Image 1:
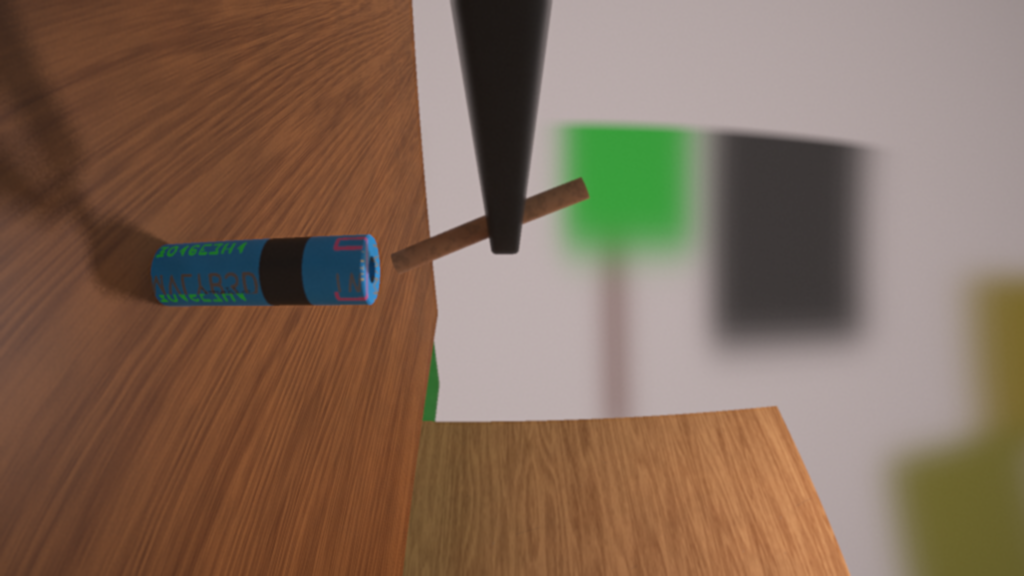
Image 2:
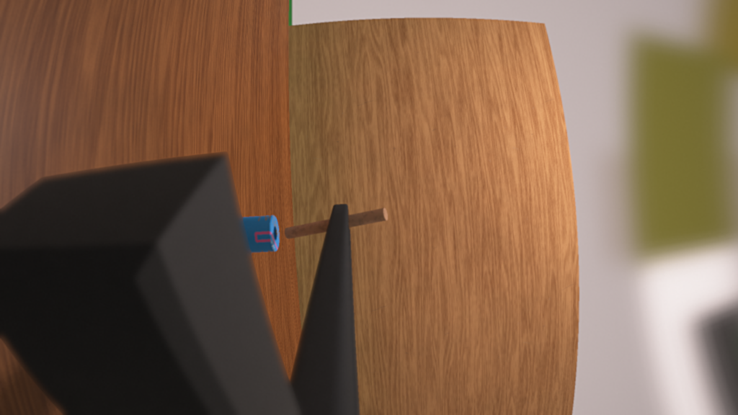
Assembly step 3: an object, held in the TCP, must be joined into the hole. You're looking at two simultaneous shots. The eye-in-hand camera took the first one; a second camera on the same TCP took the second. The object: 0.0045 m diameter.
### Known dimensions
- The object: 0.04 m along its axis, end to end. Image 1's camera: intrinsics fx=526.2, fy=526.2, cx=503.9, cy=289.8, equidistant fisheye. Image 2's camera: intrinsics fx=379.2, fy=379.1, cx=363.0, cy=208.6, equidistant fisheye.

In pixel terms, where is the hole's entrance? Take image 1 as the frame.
(372,269)
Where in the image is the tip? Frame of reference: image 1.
(396,264)
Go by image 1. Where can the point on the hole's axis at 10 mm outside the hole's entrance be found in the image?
(419,268)
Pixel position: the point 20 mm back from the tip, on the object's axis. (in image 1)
(487,226)
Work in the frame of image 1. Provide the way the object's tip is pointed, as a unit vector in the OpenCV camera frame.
[-0.93, 0.36, 0.11]
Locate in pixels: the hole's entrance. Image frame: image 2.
(275,233)
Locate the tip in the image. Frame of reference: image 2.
(287,233)
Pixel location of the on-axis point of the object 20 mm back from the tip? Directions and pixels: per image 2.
(333,224)
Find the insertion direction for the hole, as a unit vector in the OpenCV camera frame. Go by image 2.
[-1.00, 0.06, 0.00]
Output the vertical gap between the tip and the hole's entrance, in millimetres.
5.3
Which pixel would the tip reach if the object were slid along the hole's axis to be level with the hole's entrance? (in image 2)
(274,234)
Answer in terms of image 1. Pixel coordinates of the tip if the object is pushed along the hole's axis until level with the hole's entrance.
(370,264)
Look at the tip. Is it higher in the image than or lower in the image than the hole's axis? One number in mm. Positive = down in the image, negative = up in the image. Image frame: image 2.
0.3
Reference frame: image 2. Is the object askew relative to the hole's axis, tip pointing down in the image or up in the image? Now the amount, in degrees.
7 degrees down
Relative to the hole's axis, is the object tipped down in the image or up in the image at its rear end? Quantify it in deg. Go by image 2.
7 degrees up
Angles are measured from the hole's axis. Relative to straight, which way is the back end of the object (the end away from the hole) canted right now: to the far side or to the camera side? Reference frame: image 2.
Camera side
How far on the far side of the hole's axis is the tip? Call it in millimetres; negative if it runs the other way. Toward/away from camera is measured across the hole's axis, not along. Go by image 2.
-1.3
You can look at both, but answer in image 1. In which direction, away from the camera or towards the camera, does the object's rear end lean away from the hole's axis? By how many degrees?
5 degrees towards
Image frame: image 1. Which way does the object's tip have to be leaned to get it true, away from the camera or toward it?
Toward
